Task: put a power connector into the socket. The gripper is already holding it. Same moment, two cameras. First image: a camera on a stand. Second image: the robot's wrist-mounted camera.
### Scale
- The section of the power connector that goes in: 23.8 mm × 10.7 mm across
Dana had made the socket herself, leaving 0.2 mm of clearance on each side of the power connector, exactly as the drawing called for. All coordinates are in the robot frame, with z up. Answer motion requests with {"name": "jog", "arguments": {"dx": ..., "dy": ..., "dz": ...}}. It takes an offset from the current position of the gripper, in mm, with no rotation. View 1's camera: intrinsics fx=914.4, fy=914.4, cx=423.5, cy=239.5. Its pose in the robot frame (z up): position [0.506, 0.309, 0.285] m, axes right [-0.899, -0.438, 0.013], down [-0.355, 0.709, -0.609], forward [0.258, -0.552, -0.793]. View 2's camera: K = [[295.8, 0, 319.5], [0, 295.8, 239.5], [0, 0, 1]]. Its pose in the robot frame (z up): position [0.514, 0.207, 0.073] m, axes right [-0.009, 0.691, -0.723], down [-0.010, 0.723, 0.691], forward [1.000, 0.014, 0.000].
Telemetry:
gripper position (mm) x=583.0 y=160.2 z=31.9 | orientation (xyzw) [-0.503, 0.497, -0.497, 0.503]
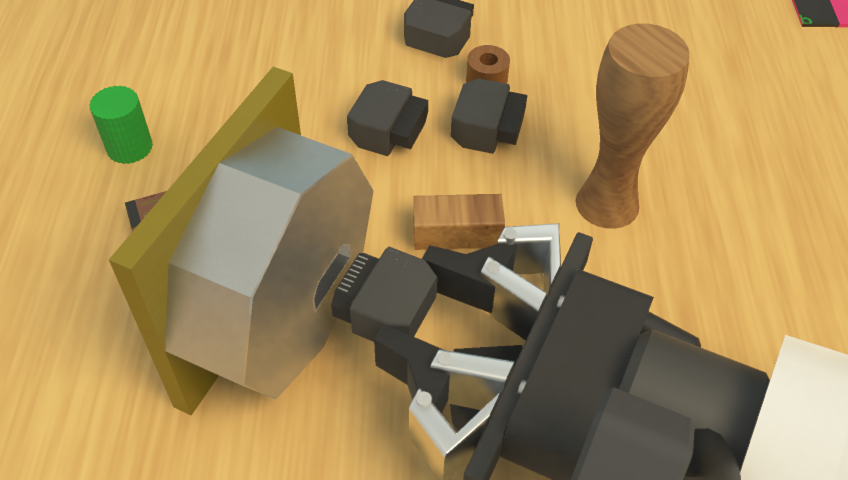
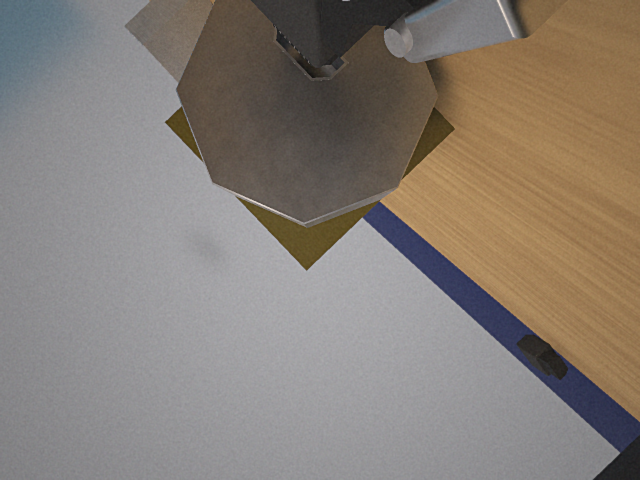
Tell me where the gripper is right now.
x=583.0 y=160.2 z=31.9
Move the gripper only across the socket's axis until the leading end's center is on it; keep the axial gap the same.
{"name": "jog", "arguments": {"dx": 0.0, "dy": 0.0, "dz": -0.1}}
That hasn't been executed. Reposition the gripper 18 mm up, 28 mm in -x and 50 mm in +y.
{"name": "jog", "arguments": {"dx": -28.0, "dy": 50.0, "dz": 18.0}}
